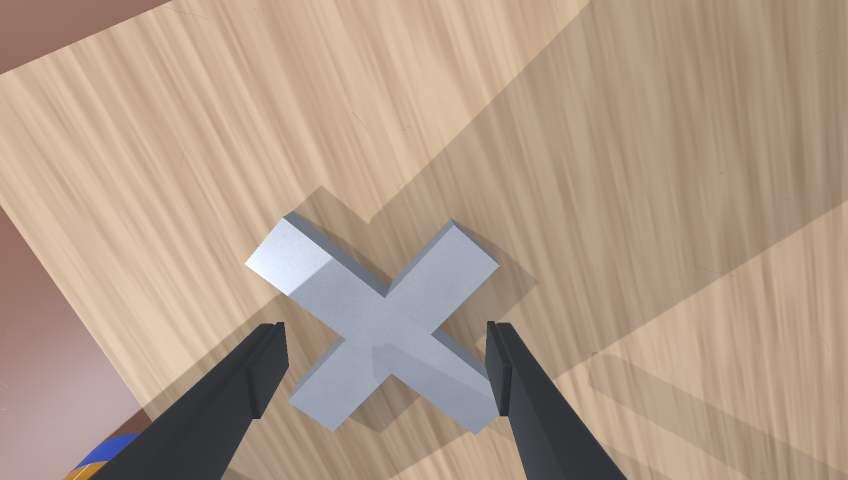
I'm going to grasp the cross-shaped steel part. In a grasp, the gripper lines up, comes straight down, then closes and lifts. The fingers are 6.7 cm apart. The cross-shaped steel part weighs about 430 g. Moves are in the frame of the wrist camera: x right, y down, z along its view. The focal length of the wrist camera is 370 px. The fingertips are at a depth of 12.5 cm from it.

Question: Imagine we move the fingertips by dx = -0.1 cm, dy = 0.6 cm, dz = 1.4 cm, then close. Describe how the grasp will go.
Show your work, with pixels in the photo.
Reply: Open fingertips: (297, 349) and (476, 348)
Their height above the table: 2.0 cm
Way in: clear.
Between the pads: nothing. They close 0.8 cm short of it.
Answer: The fingers miss it, and close on air.
